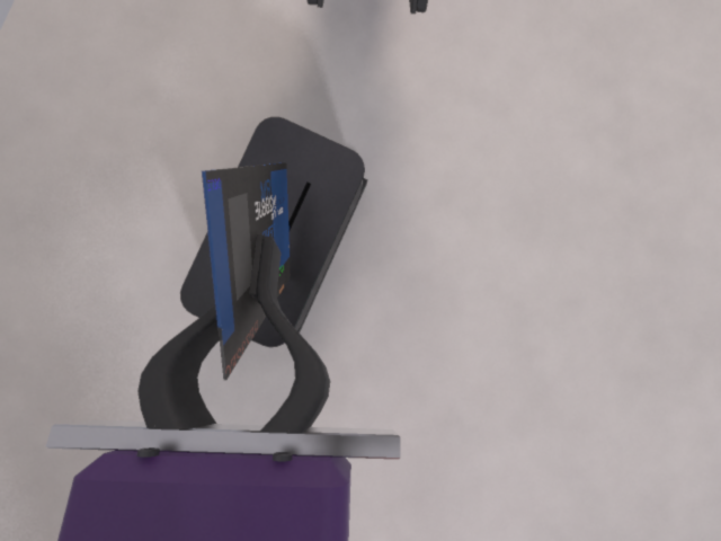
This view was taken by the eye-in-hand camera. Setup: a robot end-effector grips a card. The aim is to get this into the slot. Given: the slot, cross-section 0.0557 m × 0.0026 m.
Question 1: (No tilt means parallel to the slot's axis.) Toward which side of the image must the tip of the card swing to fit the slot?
Left

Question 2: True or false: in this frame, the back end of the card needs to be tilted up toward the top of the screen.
True

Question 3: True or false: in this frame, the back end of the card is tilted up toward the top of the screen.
False

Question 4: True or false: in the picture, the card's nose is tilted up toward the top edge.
True

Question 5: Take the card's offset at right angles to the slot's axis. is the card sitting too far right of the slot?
yes

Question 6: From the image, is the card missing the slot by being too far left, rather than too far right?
No

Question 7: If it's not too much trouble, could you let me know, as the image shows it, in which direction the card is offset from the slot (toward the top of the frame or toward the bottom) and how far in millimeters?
Toward the top of the frame, 3.7 mm

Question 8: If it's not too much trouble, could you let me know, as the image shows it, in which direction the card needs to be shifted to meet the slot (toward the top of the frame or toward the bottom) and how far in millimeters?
Toward the bottom of the frame, 3.7 mm

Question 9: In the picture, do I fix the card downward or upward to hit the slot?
Fix it downward in the picture.

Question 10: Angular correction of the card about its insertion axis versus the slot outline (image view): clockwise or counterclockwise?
clockwise
